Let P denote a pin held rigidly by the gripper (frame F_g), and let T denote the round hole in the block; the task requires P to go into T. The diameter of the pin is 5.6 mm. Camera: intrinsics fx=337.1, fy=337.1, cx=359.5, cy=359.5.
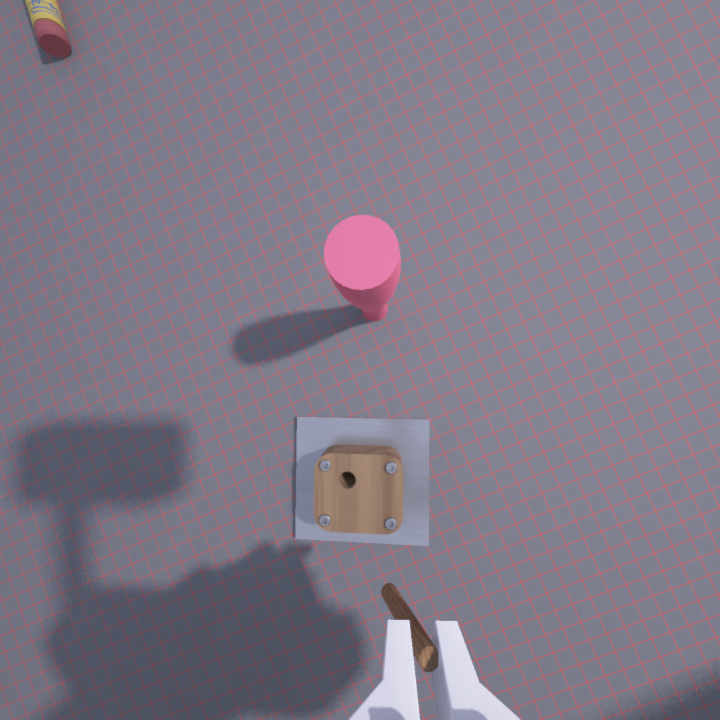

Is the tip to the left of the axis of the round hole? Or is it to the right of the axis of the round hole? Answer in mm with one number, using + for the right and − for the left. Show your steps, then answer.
Tip at [388, 591], round hole at [347, 480]
Gap along the axis ≈ 35.2 mm
Pushed straight in, it lands at [388, 540]
Its miss has a component of 50.5 px to the right
Scale that way ≈ 2.2 px/mm
Offset = 50.5 / 2.2 = 23.0 mm
Answer: 23.0
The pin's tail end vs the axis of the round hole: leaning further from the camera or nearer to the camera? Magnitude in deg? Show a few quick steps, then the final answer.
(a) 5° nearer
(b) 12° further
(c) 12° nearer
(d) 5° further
Tip at [388, 591]
30 mm back along its center line: [420, 644]
If it were straight, that would be at [388, 666]
The difference has a component of 23.6 px nearer to the camera
At about 3.85 px/mm, that's 23.6 / 3.85 = 6.1 mm
Its tail end leans asin(6.1 / 30) = 12° that way, so its tip points further from the camera
Answer: c
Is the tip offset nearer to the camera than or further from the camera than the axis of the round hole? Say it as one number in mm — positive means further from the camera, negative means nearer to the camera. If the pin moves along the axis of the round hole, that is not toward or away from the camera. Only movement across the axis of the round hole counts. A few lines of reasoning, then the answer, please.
Tip at [388, 591], round hole at [347, 480]
Gap along the axis ≈ 35.2 mm
Pushed straight in, it lands at [388, 540]
Its miss has a component of 50.6 px further from the camera
Scale that way ≈ 2.2 px/mm
Offset = 50.6 / 2.2 = 23.0 mm
Answer: 23.0
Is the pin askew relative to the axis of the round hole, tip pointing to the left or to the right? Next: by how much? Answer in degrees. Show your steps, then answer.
Tip at [388, 591]
30 mm back along its center line: [420, 644]
If it were straight, that would be at [388, 666]
The difference has a component of 30.0 px to the right
At about 3.89 px/mm, that's 30.0 / 3.89 = 7.7 mm
Its tail end leans asin(7.7 / 30) = 15° that way, so its tip points to the left
Answer: 15° left
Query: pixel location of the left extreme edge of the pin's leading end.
[382, 590]
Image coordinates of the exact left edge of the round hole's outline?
[339, 478]
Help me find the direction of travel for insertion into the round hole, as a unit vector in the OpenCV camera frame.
[0.09, 0.03, 1.00]
